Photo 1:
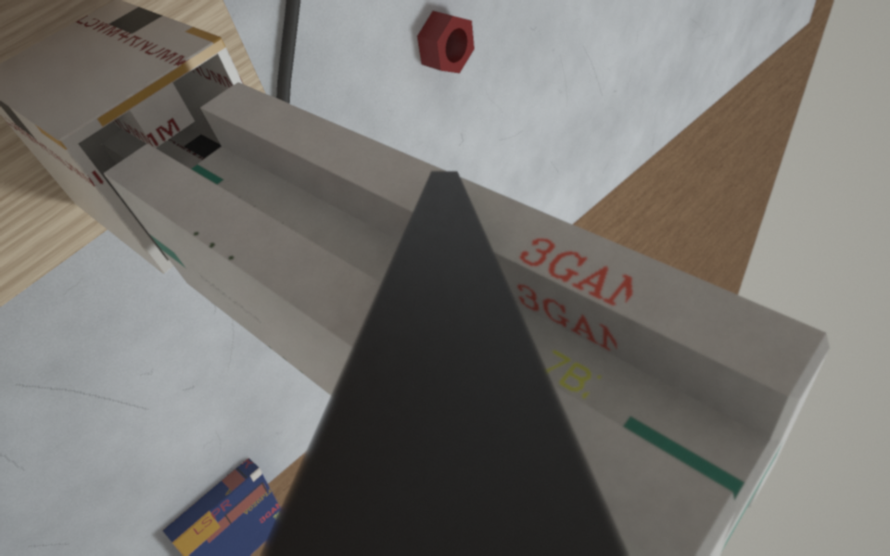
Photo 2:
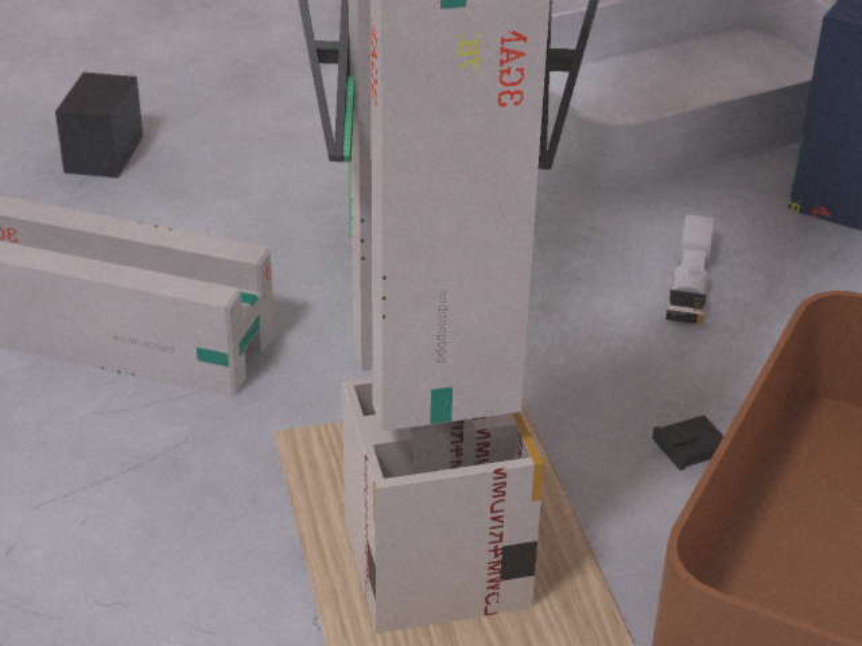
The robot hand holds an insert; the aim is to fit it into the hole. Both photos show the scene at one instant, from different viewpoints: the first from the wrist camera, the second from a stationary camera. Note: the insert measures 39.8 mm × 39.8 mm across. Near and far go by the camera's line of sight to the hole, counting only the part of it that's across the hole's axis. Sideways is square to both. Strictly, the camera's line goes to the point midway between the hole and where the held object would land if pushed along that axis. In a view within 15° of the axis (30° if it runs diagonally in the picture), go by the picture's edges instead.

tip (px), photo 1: [209, 185]
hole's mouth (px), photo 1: [191, 161]
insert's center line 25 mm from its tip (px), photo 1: [264, 218]
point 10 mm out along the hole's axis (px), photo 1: [211, 172]
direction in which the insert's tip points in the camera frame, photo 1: [-0.74, -0.40, 0.53]
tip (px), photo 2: [434, 380]
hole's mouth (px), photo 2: [439, 420]
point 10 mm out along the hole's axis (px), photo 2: [440, 393]
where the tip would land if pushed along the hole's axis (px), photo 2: [434, 414]
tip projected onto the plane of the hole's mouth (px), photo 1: [184, 170]

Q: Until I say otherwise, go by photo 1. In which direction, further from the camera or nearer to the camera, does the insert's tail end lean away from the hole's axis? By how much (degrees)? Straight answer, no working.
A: 0°

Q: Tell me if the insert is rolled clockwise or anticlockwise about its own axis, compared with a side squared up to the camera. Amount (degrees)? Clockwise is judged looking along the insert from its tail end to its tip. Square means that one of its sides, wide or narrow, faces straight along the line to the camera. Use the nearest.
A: 24° clockwise

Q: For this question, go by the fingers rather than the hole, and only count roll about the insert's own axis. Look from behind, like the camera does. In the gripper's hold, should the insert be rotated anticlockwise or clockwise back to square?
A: It should be rotated clockwise by 16 degrees.

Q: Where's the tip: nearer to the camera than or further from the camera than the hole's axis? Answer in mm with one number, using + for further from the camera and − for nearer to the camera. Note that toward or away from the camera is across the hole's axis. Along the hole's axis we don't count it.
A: -0.4

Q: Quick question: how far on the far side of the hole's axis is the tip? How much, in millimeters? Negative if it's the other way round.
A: -0.4
